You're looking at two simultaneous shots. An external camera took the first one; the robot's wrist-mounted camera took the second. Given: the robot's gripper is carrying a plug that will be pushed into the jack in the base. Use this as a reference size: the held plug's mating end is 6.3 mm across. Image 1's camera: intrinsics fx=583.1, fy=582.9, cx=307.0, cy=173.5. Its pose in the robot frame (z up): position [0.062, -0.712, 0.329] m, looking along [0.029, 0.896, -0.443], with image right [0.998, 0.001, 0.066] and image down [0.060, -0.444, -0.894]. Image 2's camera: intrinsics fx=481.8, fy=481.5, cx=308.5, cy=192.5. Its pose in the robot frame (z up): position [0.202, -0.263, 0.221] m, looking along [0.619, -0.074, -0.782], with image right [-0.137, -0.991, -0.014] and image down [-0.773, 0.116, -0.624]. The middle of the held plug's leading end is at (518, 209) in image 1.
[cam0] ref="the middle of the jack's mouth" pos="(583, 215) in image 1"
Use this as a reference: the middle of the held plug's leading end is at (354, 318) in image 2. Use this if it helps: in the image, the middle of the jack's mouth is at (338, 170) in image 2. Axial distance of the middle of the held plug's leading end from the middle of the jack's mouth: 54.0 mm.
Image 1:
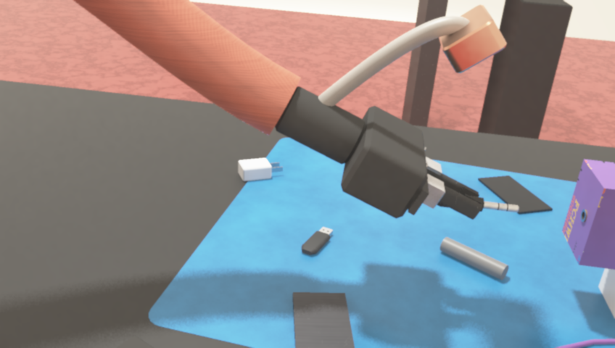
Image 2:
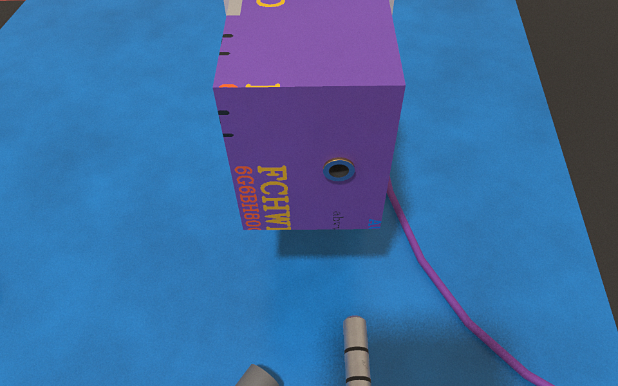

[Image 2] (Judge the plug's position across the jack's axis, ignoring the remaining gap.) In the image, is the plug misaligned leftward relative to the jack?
No

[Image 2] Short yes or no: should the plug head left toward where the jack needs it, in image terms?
Yes
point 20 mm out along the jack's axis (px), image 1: (558, 212)
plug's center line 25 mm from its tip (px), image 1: (488, 205)
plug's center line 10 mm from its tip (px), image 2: (356, 354)
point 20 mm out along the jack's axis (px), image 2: (341, 218)
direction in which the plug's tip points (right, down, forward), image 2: [0.00, -0.78, 0.62]
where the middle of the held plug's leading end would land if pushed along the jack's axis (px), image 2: (345, 171)
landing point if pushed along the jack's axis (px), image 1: (583, 217)
